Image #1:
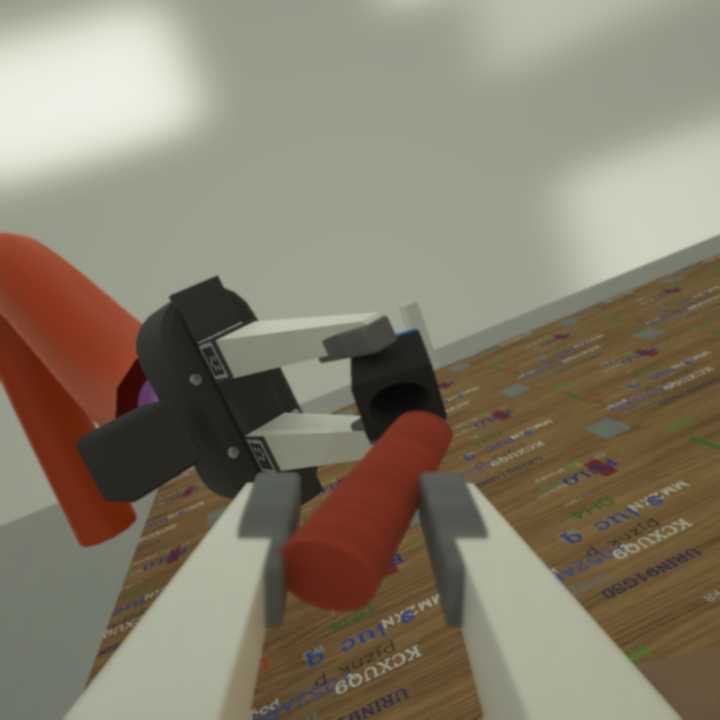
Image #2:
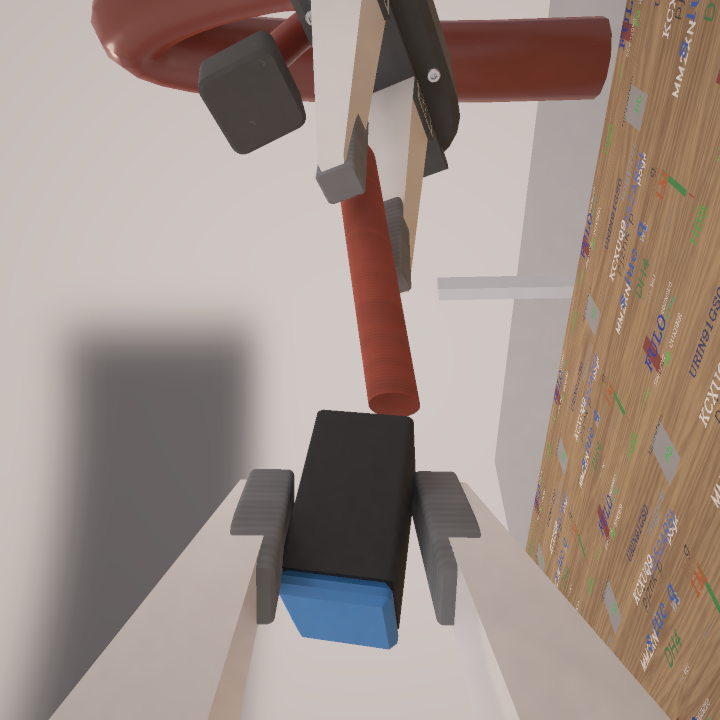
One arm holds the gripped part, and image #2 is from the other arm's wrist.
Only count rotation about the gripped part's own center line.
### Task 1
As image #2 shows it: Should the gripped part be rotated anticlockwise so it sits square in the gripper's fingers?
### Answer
No
